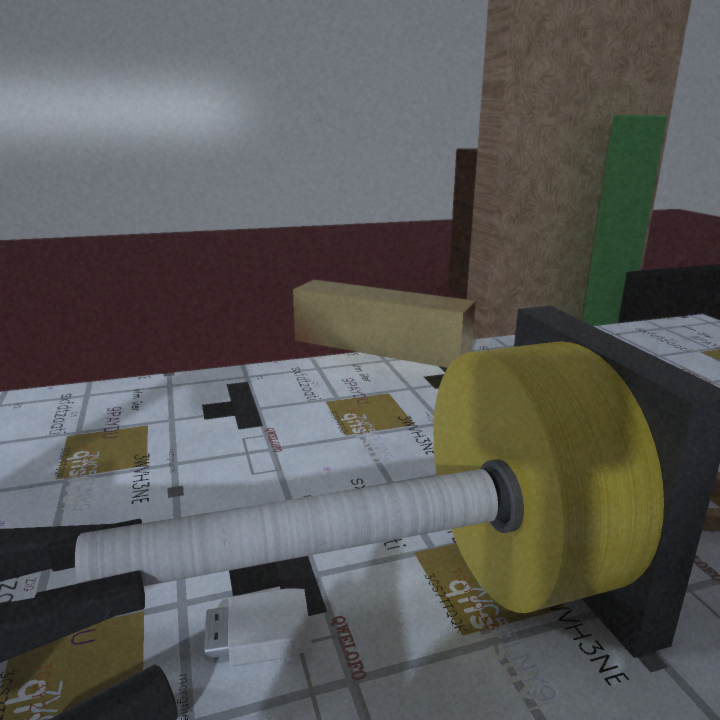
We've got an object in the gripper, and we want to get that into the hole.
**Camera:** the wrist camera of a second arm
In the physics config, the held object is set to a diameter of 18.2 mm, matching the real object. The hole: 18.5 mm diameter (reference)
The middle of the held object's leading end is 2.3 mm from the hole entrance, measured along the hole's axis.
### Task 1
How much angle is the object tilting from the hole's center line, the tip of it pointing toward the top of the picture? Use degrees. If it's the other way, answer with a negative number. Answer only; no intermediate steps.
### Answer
-1
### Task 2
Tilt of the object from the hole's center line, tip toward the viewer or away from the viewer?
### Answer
Toward
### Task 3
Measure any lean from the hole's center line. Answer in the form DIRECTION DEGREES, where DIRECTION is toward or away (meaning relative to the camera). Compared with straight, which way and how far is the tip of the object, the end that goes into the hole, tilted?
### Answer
toward 2
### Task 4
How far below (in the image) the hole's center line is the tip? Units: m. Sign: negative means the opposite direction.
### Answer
-0.0012
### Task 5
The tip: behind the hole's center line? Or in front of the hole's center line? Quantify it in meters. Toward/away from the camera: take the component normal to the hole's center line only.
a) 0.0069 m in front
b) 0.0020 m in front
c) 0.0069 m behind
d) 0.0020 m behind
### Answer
d
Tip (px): (485, 495)
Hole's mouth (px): (494, 496)
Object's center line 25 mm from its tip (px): (418, 506)
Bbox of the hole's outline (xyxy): [481, 470, 508, 523]
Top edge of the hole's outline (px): (488, 470)
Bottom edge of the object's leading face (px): (491, 521)
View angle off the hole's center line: 63 degrees
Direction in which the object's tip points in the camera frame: [0.96, -0.10, 0.27]
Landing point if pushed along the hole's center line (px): (491, 493)
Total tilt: 2 degrees
